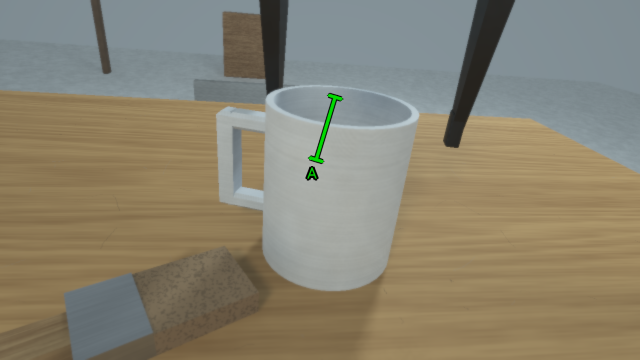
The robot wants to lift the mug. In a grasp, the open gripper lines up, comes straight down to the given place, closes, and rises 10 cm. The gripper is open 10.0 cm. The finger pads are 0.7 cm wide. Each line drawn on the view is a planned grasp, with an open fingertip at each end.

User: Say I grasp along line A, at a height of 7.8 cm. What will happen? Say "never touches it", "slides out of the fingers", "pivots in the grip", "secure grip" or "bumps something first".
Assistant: secure grip
